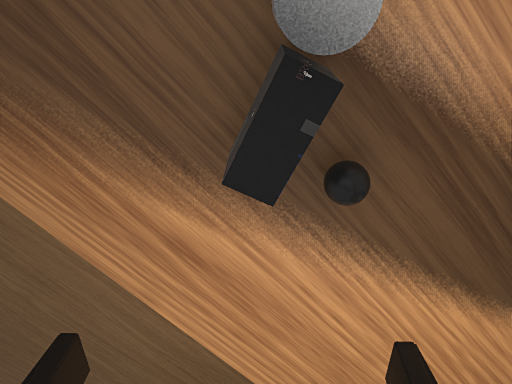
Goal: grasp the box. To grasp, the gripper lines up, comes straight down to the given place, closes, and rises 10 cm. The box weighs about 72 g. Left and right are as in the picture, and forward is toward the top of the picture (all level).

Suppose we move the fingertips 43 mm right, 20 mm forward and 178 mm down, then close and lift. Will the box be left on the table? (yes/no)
yes

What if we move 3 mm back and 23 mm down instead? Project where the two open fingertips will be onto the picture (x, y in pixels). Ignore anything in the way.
[112, 308] and [370, 314]

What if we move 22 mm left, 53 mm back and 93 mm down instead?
[135, 284] and [297, 288]

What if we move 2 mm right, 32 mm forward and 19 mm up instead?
[33, 332] and [440, 342]
